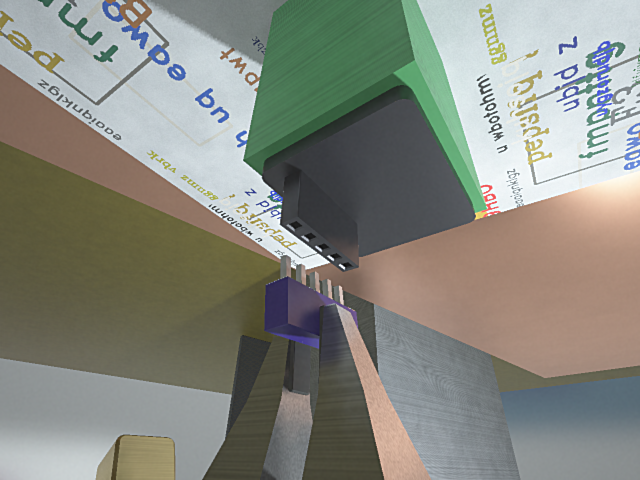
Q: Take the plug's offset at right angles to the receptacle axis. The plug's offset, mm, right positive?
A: -3.0 mm

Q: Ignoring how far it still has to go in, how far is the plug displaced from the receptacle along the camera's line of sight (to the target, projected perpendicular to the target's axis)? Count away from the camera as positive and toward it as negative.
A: +5.7 mm

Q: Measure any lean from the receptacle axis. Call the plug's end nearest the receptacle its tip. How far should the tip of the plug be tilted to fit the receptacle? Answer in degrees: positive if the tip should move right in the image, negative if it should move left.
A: +5°

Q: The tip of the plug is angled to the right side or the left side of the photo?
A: It is angled to the left side.
